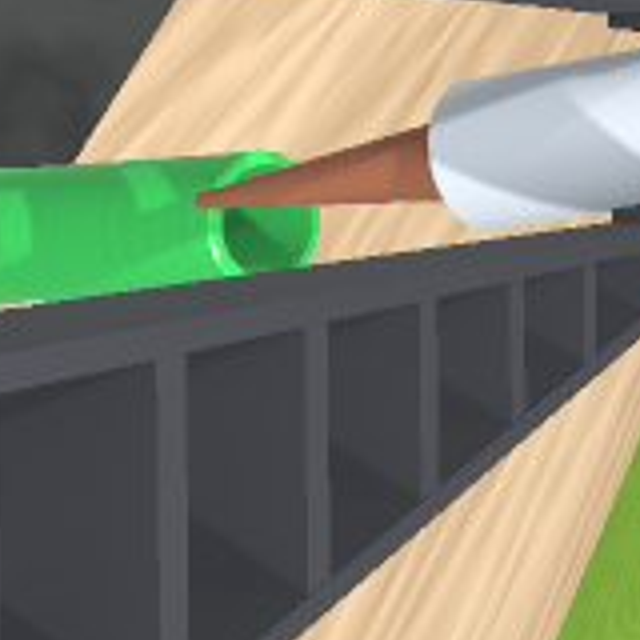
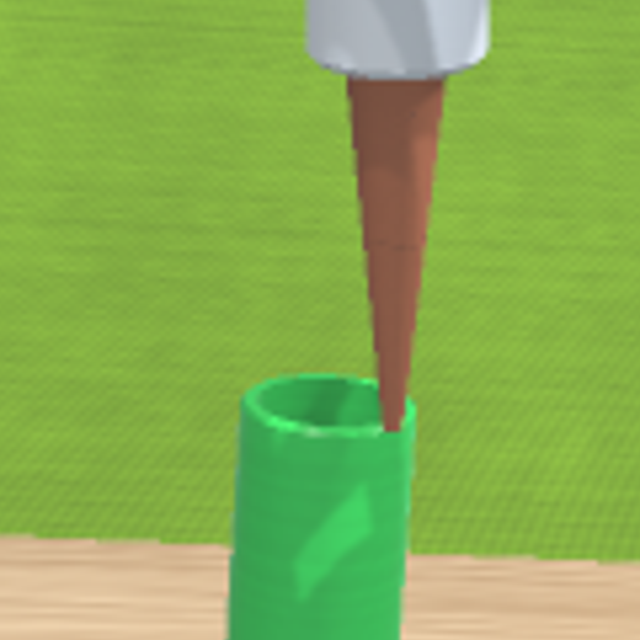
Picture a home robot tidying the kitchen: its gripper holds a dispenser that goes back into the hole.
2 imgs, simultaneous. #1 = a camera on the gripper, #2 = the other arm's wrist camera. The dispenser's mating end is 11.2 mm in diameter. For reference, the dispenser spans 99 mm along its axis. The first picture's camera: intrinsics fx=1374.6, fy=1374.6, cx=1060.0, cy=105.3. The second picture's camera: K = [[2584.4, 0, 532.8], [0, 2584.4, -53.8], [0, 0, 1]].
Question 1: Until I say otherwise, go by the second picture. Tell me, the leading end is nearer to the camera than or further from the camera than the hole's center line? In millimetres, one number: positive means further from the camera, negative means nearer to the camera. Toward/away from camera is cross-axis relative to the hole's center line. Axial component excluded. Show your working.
The second picture: leading end at [392, 427], hole at [328, 401]
The first picture: leading end at [200, 201], hole at [268, 221]
Let g be the gap along the axis, d the offset away from the second picture's camera, and s the offset to the right in the second picture
s ≈ 7.3 mm
In the second picture it looks -2.4 mm out along the axis: 0.94 g + 0.33 d = -2.4
In the first picture it looks -3.1 mm across the axis (down is positive): 0.74 d + 0.67 s = -3.1
Solving: g = 1.2 mm, d = -10.8 mm
So: -10.8

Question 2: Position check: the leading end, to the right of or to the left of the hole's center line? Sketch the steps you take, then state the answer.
Leading end at [392, 427], hole at [328, 401]
Gap along the axis ≈ 1.3 mm
Pushed straight in, it lands at [392, 438]
Its miss has a component of 65.5 px to the right
Scale that way ≈ 8.93 px/mm
Offset = 65.5 / 8.93 = 7.3 mm
So: Right

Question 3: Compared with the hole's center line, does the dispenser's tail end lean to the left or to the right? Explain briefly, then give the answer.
Leading end at [392, 427]
30 mm back along its center line: [395, 167]
If it were straight, that would be at [411, 163]
The difference has a component of 16.4 px to the left
At about 9.28 px/mm, that's 16.4 / 9.28 = 1.8 mm
Its tail end leans asin(1.8 / 30) = 3° that way, so its leading end points to the right
So: Left

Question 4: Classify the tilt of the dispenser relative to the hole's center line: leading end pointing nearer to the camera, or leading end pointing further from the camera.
Further
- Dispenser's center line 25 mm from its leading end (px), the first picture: [359, 175]
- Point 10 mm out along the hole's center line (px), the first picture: [327, 217]
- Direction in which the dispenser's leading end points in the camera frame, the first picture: [-0.96, 0.15, 0.22]
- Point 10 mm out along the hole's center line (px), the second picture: [334, 317]
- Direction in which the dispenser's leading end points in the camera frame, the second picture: [-0.02, 0.97, 0.22]
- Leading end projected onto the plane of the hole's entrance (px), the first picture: [192, 201]
